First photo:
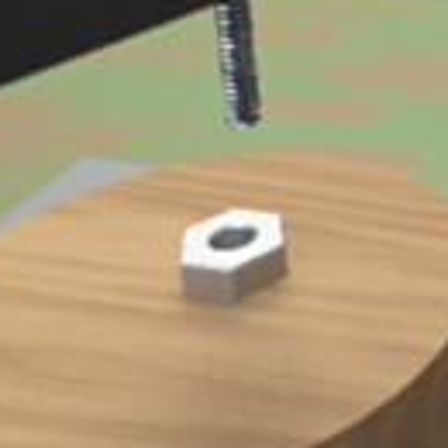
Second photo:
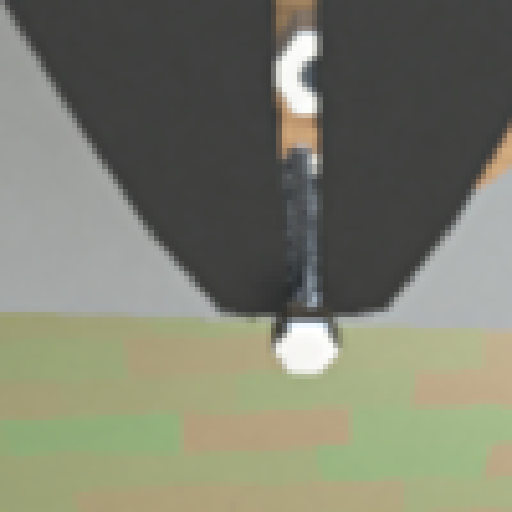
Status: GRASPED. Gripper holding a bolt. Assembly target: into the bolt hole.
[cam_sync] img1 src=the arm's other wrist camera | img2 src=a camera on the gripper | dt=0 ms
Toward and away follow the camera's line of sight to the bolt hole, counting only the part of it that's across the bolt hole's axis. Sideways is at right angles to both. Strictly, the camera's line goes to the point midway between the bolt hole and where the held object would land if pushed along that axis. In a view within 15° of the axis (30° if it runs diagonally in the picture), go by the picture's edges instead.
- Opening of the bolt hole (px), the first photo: (232, 237)
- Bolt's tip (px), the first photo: (244, 121)
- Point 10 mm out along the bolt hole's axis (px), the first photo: (225, 166)
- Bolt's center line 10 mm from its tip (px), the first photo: (236, 45)
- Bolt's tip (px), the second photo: (299, 158)
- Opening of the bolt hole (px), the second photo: (322, 76)
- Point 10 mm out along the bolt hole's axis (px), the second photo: (325, 125)
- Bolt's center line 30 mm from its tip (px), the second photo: (305, 336)
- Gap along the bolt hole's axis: 16.7 mm
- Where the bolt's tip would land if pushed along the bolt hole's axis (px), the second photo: (297, 74)
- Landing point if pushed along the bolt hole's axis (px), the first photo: (256, 240)
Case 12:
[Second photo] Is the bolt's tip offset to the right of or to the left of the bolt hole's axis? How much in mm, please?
Left, 3.1 mm
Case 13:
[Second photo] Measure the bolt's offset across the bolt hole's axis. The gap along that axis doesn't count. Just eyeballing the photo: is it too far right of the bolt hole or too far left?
It's too far left.
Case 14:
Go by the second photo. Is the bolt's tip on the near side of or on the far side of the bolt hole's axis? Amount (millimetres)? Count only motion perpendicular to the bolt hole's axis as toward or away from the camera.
Near side, 0.3 mm
